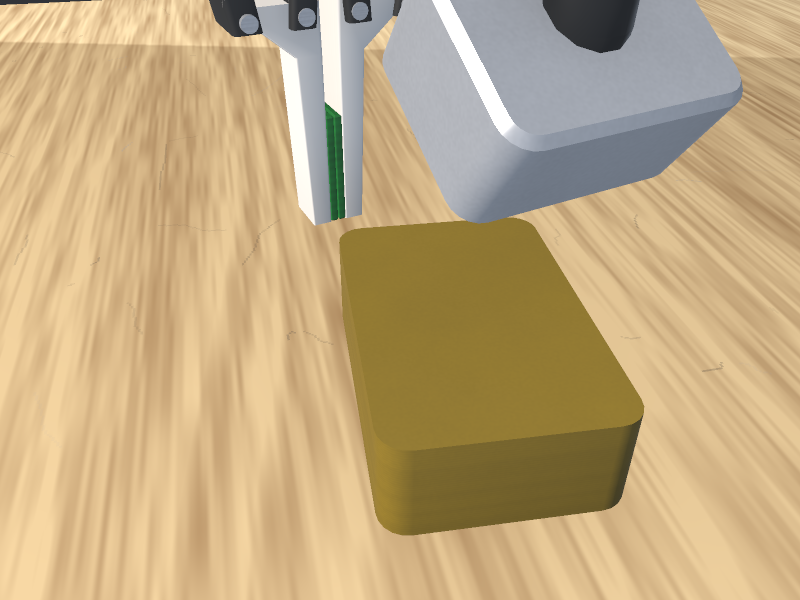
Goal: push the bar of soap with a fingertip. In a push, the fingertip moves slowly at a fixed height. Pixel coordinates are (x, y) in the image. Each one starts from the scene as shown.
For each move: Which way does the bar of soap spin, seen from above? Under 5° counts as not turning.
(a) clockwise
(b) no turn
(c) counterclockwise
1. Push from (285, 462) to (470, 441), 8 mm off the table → c
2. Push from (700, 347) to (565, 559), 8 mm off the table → a
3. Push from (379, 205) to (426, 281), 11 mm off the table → b
